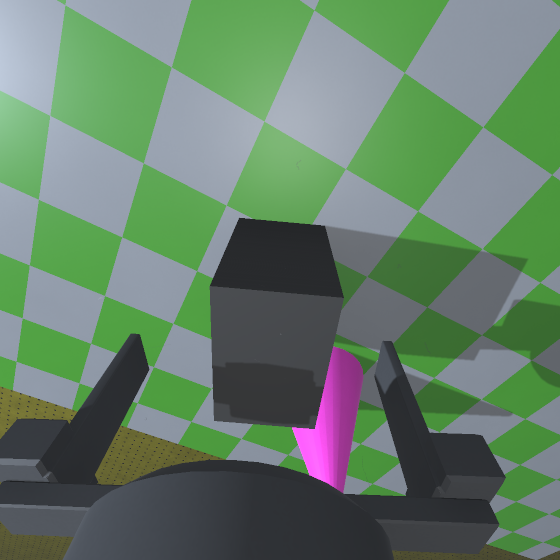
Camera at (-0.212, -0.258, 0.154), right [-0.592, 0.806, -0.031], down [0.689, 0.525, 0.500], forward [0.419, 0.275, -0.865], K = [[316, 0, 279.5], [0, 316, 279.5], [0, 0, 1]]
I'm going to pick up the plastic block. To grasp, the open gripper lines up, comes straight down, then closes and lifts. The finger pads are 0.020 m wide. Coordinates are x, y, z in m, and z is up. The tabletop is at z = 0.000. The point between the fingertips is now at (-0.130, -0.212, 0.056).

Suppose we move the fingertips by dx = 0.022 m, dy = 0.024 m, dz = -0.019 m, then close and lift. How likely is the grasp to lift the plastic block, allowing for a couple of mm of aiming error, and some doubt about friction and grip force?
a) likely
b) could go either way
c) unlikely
a

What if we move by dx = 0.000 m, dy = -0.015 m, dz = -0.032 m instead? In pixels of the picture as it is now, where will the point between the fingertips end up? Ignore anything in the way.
(240, 294)

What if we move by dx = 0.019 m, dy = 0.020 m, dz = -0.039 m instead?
(275, 342)

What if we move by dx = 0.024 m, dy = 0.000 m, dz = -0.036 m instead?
(240, 334)

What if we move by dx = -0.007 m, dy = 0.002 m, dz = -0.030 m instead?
(277, 304)

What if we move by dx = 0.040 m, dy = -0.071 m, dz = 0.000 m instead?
(63, 333)

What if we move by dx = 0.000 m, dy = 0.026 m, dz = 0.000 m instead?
(309, 381)
